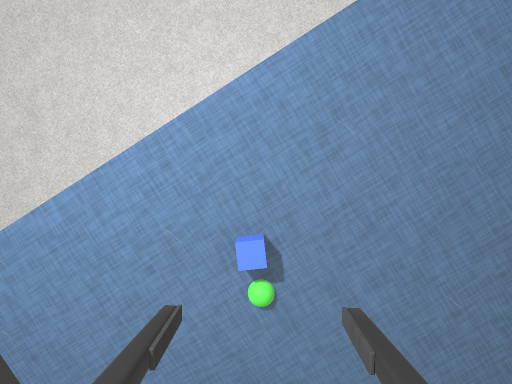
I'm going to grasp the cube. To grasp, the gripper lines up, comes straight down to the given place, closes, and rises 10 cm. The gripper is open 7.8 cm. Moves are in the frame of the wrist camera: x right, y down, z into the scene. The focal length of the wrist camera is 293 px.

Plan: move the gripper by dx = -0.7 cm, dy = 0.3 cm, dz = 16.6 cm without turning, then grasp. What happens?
It's held firmly, and lifts cleanly.

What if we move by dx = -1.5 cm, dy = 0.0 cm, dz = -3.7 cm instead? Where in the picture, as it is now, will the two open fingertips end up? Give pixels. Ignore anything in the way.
(116, 353) and (330, 357)

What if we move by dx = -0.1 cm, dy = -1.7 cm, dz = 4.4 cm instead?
(198, 258) and (320, 259)

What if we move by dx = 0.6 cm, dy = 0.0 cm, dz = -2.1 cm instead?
(184, 333) and (372, 336)

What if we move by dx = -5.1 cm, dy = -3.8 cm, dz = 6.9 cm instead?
(135, 221) and (242, 222)
